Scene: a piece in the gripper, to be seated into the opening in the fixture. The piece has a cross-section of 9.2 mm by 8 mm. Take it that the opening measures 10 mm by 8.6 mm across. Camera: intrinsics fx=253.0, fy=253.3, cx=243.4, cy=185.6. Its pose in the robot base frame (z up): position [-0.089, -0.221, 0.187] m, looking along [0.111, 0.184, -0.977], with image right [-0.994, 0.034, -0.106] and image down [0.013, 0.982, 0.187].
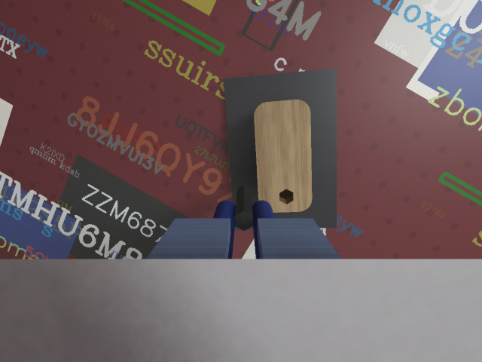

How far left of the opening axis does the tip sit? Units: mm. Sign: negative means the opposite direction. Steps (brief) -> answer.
Tip at (243, 191), opening at (286, 196)
Gap along the axis ≈ 3.0 mm
Pushed straight in, it lands at (244, 190)
Its miss has a component of 42.1 px left
Scale that way ≈ 1.6 px/mm
Offset = 42.1 / 1.6 = 26.3 mm
So: 26.3
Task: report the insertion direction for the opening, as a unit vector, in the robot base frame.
[0.00, 0.00, -1.00]
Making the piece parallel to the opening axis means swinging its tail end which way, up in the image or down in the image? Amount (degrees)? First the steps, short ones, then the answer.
Tip at (243, 191)
30 mm back along its center line: (243, 207)
If it were straight, that would be at (237, 204)
The difference has a component of 3.0 px down in the image
At about 1.91 px/mm, that's 3.0 / 1.91 = 1.6 mm
Its tail end leans asin(1.6 / 30) = 3° that way, so its tip points up in the image
So: Up, 3 degrees
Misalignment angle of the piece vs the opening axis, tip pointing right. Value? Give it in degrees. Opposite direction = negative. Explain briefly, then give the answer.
Tip at (243, 191)
30 mm back along its center line: (243, 207)
If it were straight, that would be at (237, 204)
The difference has a component of 6.2 px right
At about 1.96 px/mm, that's 6.2 / 1.96 = 3.2 mm
Its tail end leans asin(3.2 / 30) = 6° that way, so its tip points left
So: -6
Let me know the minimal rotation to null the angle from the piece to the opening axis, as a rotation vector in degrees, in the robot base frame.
[3, 6, 0]
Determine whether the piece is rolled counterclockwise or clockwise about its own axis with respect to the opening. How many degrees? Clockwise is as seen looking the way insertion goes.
Clockwise, 4 degrees
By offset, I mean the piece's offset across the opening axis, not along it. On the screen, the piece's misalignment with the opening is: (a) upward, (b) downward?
(a) upward
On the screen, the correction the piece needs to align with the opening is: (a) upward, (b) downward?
(b) downward
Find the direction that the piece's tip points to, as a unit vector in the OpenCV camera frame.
[0.00, -0.24, 0.97]
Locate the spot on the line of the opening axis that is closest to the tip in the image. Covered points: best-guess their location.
(286, 197)
